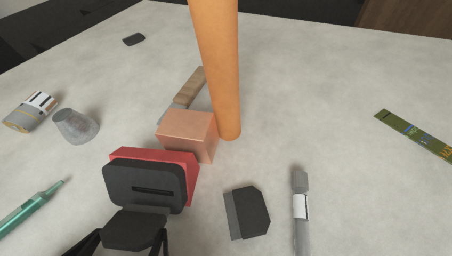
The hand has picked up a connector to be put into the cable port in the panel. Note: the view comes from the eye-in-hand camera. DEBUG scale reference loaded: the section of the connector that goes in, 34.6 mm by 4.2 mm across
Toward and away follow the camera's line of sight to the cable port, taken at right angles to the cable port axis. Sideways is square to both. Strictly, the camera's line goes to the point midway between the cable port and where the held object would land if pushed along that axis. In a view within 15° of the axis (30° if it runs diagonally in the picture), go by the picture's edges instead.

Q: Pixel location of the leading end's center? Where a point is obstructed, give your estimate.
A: (148, 207)
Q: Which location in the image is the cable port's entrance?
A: (152, 191)
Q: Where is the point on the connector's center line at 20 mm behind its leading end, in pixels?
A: (132, 229)
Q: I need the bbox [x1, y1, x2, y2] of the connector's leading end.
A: [126, 203, 170, 211]
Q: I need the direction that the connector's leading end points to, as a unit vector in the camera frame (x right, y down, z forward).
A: [0.11, -0.32, 0.94]
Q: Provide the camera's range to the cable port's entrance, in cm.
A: 15.9 cm
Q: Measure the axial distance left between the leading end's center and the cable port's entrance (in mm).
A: 7.0
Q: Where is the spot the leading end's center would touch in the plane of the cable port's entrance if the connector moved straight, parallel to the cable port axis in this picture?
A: (153, 200)
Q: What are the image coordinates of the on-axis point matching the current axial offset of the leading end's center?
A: (147, 197)
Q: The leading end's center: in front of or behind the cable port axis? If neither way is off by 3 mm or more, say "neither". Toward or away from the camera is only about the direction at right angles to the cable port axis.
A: Behind
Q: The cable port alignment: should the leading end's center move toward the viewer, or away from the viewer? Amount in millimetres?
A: 8.1 mm toward
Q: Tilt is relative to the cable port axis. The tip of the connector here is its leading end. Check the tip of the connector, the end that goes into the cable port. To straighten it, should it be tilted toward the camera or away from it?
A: Toward the camera
